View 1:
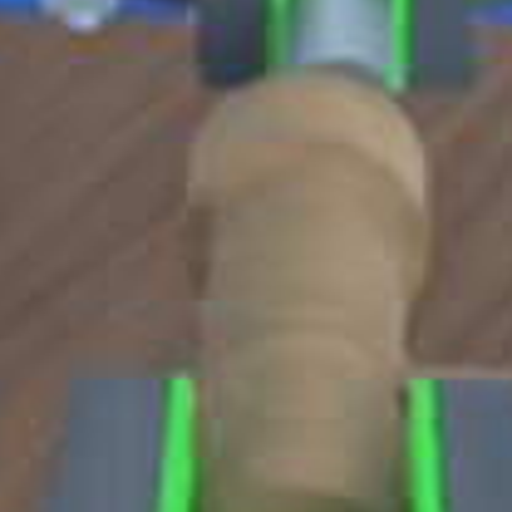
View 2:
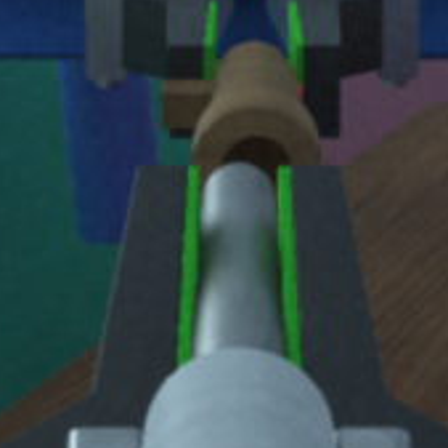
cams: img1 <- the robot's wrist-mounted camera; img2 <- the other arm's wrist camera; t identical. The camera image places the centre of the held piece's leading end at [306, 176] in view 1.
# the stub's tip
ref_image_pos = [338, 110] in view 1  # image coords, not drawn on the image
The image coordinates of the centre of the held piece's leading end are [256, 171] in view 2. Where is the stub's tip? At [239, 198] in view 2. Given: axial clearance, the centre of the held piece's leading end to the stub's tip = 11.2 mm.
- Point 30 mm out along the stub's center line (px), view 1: [339, 307]
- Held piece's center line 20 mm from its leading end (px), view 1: [303, 316]
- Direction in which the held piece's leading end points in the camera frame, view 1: [0.02, -0.33, 0.94]
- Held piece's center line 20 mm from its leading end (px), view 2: [255, 129]
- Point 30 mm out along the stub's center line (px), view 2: [239, 131]
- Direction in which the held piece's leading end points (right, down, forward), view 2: [0.00, 0.09, -1.00]
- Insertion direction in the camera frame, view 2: [0.00, 0.09, -1.00]
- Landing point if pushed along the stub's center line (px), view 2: [257, 198]
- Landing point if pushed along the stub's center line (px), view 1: [308, 109]
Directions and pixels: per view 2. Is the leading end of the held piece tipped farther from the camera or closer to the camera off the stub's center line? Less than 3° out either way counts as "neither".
neither
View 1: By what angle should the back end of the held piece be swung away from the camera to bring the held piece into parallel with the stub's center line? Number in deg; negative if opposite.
0
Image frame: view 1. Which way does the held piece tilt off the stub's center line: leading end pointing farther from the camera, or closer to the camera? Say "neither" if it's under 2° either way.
neither
